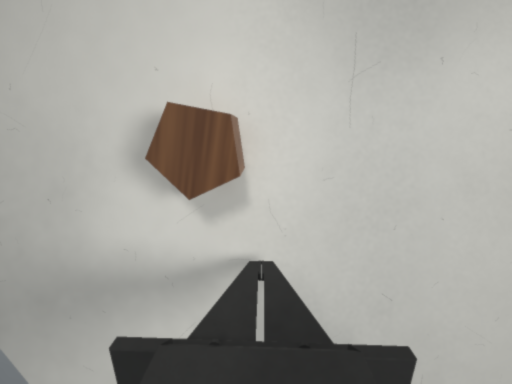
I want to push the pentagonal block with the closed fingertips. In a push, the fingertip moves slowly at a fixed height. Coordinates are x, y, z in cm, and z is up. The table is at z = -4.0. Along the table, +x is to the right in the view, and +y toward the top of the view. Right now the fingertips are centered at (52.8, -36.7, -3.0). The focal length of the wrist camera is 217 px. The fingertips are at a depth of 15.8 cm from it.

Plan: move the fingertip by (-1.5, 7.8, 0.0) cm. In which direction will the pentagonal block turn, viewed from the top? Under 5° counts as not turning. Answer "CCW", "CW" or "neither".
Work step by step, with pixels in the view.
The push goes from (261, 263) to (239, 155).
In the view, it goes mostly up.
The center of mass is at (202, 149).
The push's line passes right of the center of mass.
Pushing up, right of the center of mass, turns it counterclockwise.
Answer: CCW

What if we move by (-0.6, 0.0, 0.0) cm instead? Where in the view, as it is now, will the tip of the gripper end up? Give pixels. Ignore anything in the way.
(252, 263)

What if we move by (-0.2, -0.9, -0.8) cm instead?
(258, 268)
